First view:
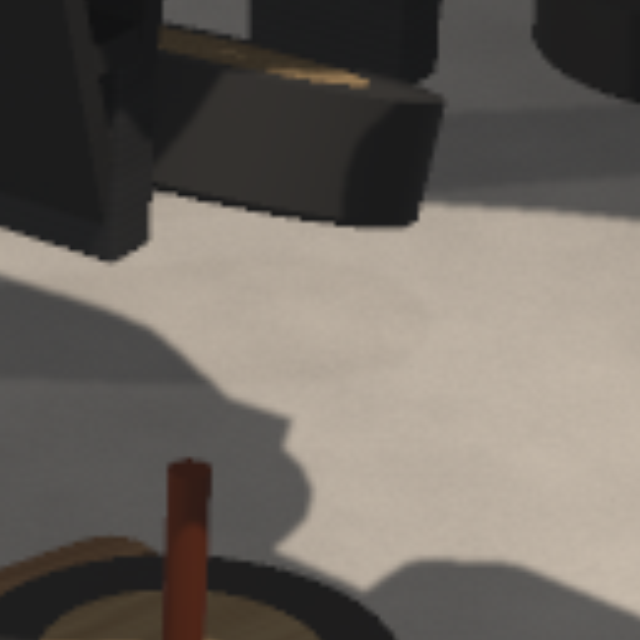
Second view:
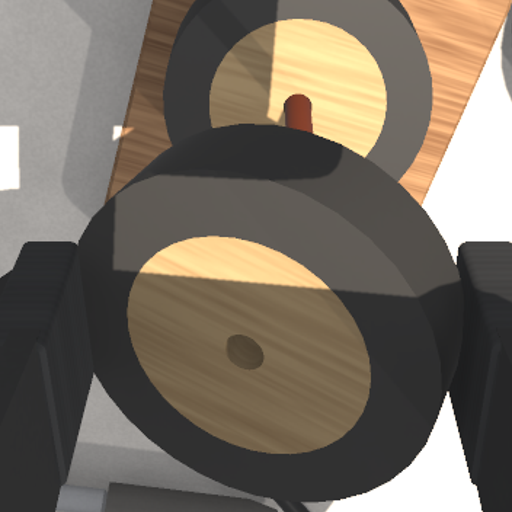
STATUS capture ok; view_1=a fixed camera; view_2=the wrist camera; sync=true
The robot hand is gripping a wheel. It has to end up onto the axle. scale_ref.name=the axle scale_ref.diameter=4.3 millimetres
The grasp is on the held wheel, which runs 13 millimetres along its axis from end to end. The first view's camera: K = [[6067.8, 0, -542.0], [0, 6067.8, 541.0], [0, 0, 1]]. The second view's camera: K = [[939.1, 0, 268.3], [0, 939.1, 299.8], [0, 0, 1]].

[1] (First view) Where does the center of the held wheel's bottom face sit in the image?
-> [190, 176]
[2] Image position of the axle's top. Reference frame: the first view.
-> [189, 468]
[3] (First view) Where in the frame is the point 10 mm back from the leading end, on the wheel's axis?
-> [213, 76]
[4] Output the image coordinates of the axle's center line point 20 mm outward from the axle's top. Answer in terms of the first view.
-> [196, 287]
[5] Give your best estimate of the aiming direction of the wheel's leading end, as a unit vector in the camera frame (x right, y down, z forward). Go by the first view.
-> [-0.20, 0.96, 0.18]
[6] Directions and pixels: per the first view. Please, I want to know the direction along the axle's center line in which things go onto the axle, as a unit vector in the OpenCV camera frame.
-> [0.02, 0.88, 0.47]
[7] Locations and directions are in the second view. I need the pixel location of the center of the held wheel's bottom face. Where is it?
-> [284, 293]
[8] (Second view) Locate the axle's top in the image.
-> [301, 163]
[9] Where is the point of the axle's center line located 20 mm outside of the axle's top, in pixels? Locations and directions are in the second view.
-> [306, 230]
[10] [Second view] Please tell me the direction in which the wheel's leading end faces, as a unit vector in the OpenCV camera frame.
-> [0.37, -0.53, 0.76]
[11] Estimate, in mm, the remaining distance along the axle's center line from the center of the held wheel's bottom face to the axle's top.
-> 30.0 mm
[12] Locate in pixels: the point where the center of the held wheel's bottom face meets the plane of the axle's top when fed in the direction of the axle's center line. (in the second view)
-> [281, 183]
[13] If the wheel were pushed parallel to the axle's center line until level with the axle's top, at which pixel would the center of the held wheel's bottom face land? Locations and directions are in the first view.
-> [180, 449]
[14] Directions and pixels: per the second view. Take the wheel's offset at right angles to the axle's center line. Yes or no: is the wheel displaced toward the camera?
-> No
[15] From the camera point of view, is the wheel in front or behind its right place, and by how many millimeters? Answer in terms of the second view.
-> Behind, 3.0 mm
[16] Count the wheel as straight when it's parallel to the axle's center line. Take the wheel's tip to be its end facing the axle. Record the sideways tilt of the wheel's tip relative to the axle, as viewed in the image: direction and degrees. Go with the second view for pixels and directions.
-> Right, 21.9°
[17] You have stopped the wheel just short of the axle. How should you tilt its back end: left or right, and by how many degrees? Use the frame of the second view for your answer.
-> Right, 21.9°
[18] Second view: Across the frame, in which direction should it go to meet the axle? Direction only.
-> right
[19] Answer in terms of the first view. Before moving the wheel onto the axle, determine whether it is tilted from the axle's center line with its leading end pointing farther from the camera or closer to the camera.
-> closer
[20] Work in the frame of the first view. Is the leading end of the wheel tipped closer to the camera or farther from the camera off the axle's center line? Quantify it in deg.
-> closer, 19.2 degrees
